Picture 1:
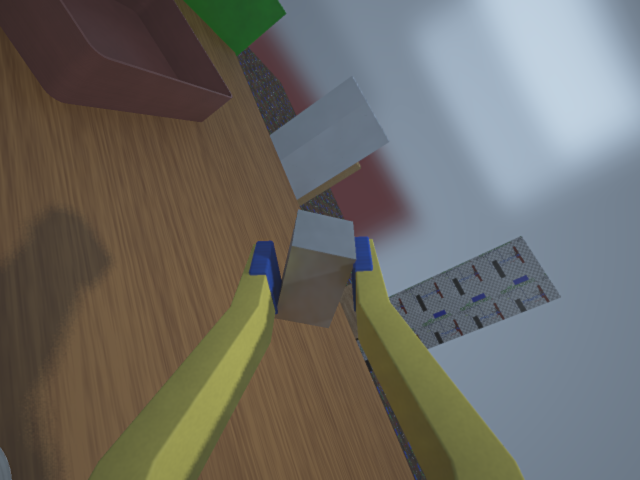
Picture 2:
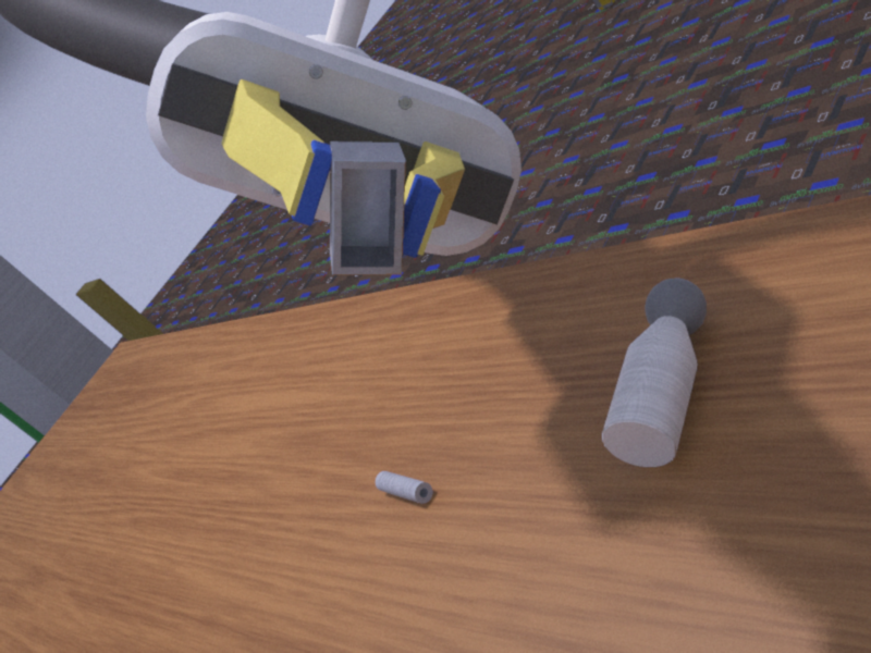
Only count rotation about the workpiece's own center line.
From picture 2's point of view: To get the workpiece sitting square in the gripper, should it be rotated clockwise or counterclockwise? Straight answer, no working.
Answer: Clockwise
